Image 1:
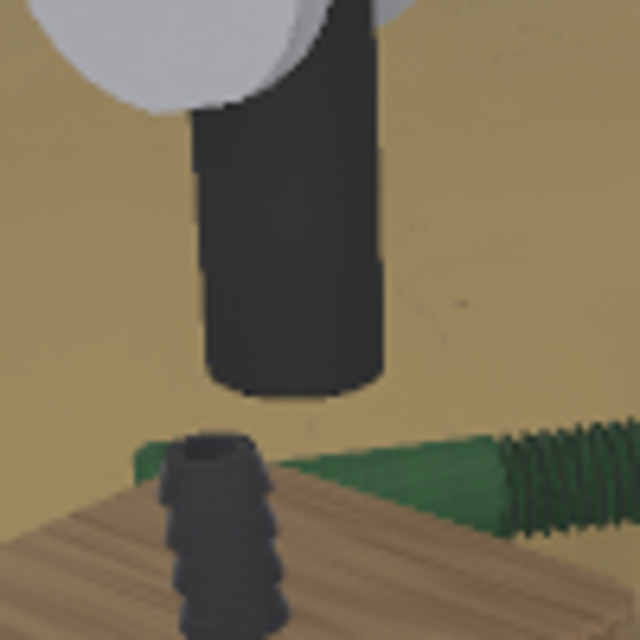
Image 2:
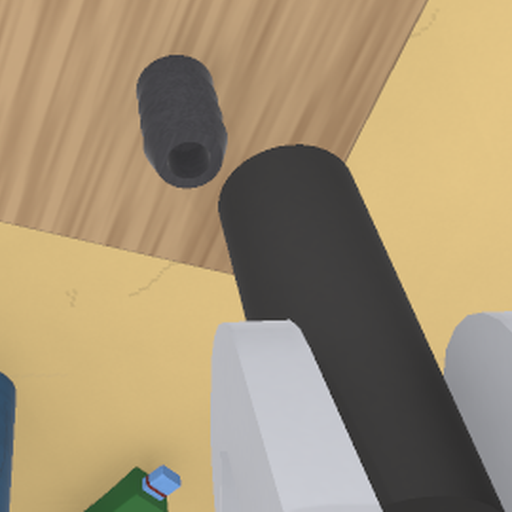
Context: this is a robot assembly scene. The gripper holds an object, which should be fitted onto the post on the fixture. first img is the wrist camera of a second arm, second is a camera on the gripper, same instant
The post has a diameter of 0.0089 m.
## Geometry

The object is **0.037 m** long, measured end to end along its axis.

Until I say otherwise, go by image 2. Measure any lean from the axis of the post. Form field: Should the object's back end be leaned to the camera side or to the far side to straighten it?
The back end should be leaned 4.4° to the camera side.
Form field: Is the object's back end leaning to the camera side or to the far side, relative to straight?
The back end leans 4.4° to the far side.
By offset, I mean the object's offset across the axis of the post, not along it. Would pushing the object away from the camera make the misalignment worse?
Yes
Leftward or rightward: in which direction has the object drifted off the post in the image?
Rightward
